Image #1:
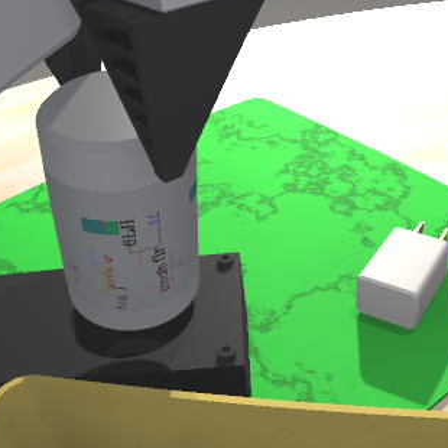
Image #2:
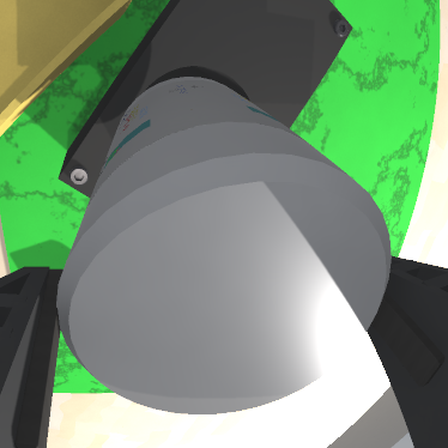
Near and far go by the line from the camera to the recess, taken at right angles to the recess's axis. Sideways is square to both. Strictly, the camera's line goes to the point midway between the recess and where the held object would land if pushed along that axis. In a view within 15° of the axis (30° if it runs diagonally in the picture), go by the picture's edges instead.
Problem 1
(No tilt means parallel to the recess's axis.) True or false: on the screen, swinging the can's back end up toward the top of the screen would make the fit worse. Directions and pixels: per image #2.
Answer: False
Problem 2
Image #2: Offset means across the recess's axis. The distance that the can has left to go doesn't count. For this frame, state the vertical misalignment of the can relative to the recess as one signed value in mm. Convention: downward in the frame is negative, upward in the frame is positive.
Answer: -1.5 mm
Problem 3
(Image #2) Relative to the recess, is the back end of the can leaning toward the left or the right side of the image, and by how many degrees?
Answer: Toward the left side, 8 degrees
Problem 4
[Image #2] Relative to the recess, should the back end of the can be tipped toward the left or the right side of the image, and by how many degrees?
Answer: Toward the right side, 8 degrees
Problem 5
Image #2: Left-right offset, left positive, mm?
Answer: 6.6 mm
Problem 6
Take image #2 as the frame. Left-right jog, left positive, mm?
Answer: -6.6 mm
